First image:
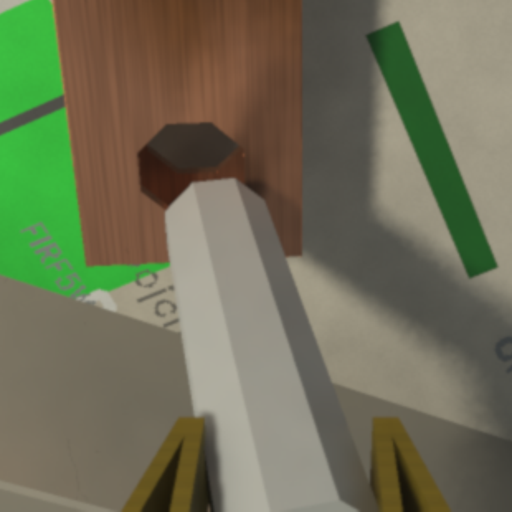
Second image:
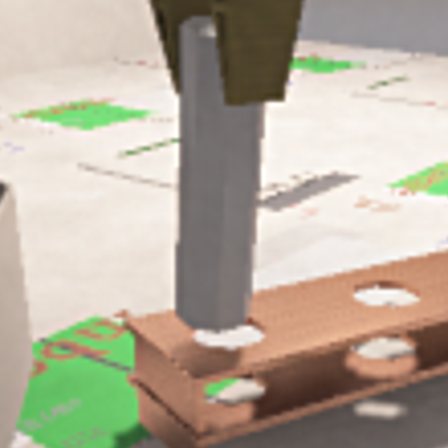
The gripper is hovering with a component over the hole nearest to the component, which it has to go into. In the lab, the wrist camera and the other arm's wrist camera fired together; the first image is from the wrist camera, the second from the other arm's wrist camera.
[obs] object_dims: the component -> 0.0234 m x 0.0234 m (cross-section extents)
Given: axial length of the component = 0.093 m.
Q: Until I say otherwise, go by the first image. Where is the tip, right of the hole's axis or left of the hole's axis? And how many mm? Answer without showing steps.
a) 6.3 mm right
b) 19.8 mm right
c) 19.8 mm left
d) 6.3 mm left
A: a
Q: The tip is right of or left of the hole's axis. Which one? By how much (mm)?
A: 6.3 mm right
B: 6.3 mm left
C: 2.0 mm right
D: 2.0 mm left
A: A
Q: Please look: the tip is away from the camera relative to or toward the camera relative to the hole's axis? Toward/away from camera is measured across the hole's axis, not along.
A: Away
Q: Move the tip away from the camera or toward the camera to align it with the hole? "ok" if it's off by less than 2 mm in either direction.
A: Toward
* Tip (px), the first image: (216, 223)
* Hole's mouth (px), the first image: (191, 170)
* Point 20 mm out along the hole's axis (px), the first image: (188, 213)
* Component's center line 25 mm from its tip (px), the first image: (232, 285)
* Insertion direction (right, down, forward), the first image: [-0.08, -0.43, 0.90]
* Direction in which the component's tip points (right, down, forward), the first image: [-0.23, -0.42, 0.88]
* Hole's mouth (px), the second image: (228, 331)
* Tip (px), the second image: (212, 313)
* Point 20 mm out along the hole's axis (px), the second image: (227, 277)
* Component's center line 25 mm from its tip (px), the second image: (216, 246)
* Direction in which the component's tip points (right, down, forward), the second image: [-0.11, 0.83, 0.54]
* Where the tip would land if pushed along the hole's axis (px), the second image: (213, 342)
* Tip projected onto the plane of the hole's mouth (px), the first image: (216, 201)
